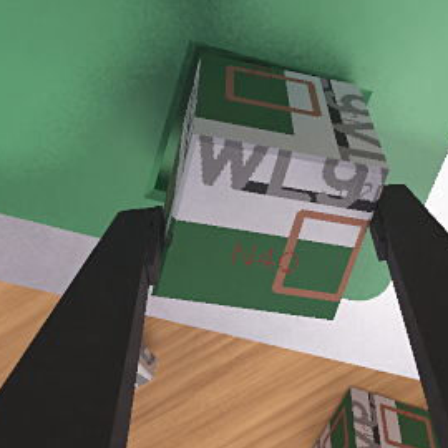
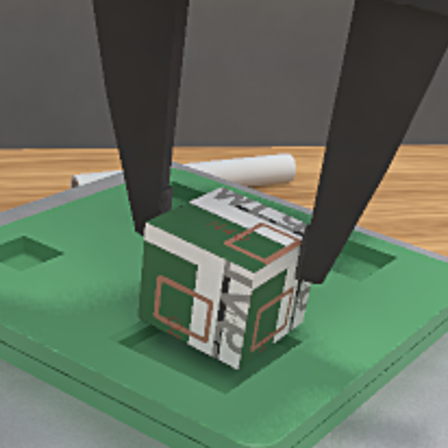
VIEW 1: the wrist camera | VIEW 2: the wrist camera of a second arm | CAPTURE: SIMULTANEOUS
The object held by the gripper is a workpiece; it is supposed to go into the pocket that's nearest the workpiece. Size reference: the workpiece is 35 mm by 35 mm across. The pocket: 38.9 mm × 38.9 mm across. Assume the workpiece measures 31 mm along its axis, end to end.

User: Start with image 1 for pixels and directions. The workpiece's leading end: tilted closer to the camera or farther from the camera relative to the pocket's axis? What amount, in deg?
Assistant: Closer, 1 deg
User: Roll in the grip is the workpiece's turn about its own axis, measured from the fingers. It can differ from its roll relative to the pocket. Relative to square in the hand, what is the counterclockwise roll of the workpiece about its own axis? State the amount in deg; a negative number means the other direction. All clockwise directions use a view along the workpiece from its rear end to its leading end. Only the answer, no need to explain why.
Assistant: -18
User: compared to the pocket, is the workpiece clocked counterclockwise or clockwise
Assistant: counterclockwise
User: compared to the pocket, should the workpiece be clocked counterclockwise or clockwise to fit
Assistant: clockwise
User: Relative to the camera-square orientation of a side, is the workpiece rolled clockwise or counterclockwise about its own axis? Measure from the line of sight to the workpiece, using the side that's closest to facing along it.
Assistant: Clockwise
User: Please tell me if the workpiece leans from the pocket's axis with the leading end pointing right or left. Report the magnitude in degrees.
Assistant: Left, 5 deg
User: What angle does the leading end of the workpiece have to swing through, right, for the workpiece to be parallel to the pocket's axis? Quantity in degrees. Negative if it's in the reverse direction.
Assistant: 5
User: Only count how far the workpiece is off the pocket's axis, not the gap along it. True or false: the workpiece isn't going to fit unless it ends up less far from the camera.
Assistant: False
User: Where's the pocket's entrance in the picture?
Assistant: (255, 145)
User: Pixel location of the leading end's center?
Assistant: (261, 136)
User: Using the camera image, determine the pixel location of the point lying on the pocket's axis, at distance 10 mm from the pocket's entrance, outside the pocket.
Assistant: (253, 171)
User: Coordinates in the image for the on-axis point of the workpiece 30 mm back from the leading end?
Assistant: (268, 231)
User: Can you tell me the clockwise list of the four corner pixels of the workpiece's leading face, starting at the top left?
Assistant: (204, 55), (353, 86), (312, 208), (171, 185)
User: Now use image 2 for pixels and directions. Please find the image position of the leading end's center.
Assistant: (222, 322)
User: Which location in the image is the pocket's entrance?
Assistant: (211, 337)
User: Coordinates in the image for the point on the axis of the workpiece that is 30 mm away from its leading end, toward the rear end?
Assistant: (236, 229)
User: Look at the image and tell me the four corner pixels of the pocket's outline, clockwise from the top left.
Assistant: (115, 338), (200, 293), (302, 336), (224, 389)
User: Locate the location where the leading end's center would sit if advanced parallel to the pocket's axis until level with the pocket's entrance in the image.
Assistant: (221, 331)
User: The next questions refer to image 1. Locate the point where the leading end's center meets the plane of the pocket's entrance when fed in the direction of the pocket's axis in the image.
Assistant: (261, 128)
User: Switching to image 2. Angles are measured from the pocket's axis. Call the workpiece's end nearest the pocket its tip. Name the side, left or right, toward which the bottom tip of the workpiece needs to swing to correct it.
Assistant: right
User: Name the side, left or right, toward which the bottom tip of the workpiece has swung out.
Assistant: left
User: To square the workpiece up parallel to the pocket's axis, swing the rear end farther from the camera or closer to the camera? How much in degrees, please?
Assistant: Farther, 3 deg
